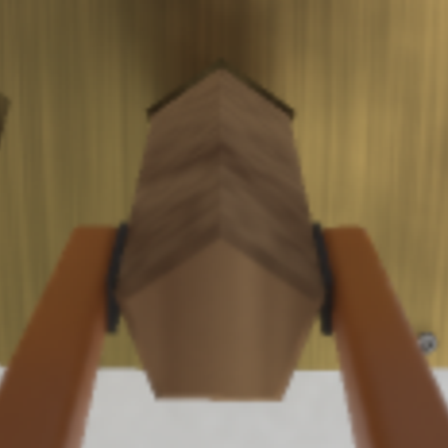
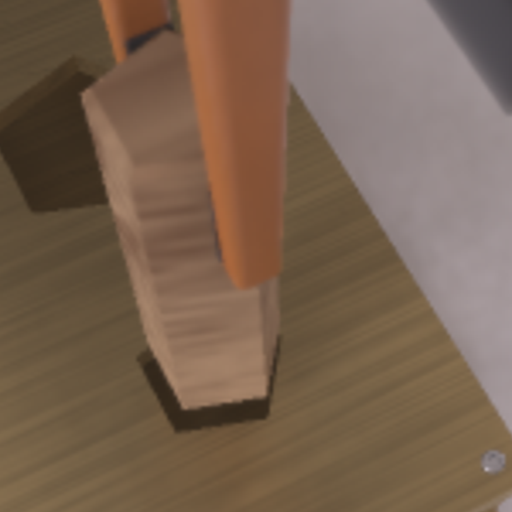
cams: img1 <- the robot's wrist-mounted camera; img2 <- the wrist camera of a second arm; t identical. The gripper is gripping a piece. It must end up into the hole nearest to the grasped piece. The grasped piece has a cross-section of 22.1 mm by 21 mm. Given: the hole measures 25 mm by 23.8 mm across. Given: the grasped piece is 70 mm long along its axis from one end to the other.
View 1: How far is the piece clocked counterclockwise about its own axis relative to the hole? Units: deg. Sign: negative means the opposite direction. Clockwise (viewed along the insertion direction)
0
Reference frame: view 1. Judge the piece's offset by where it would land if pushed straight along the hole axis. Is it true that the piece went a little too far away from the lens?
No
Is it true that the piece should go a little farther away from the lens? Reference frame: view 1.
Yes
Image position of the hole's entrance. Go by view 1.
(220, 134)
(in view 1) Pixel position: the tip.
(220, 135)
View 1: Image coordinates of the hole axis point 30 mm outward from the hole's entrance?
(220, 195)
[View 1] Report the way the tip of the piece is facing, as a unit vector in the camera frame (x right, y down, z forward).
[0.02, -0.24, 0.97]
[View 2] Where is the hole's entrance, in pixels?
(212, 368)
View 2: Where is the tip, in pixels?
(217, 354)
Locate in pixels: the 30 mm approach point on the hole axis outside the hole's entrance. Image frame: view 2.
(199, 284)
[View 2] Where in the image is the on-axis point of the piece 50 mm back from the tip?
(192, 191)
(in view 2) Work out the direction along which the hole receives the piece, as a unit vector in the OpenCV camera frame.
[-0.05, 0.38, 0.92]
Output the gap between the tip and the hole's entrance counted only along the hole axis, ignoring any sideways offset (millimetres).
4.4 mm
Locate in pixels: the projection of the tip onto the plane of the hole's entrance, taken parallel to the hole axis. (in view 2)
(219, 365)
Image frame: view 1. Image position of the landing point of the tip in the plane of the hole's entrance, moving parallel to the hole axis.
(220, 127)
